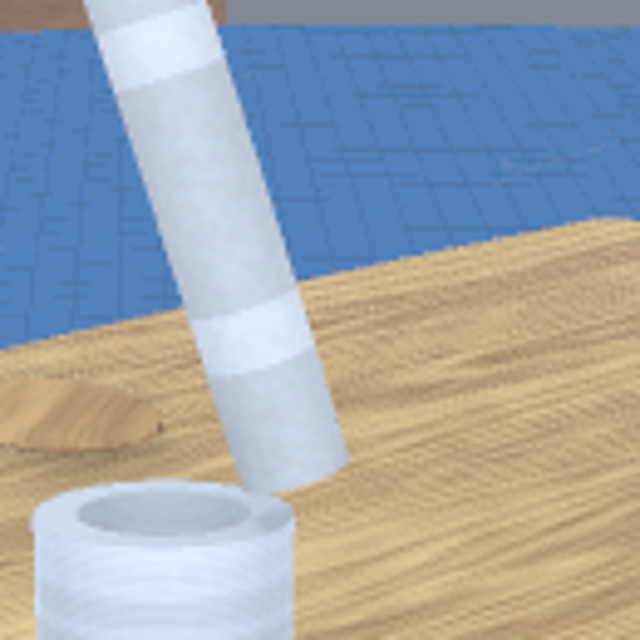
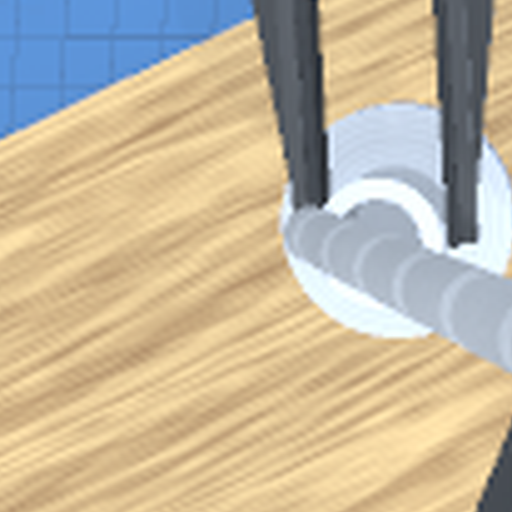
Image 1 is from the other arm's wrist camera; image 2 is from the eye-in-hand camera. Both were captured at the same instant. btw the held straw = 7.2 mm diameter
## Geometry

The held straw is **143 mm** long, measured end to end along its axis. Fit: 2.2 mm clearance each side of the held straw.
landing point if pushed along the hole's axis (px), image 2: (313, 231)
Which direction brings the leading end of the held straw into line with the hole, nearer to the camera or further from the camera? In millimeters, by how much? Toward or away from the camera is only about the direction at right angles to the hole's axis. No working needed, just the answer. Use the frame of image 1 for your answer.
1.0 mm further
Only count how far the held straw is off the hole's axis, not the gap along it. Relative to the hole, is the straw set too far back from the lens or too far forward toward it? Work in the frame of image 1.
Too far forward toward the lens, 1.0 mm.
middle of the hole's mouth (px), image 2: (377, 243)
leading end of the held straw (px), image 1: (295, 473)
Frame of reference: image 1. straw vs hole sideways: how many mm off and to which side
8.6 mm, right
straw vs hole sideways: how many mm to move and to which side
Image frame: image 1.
8.6 mm, left
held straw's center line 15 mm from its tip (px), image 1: (226, 252)
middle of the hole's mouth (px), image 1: (163, 512)
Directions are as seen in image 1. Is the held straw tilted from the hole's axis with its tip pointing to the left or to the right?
right
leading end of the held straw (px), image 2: (310, 233)
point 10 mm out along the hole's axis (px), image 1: (162, 361)
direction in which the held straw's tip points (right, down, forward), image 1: [0.31, 0.90, 0.30]
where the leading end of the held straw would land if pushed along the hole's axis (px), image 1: (295, 516)
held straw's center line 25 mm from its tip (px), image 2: (348, 251)
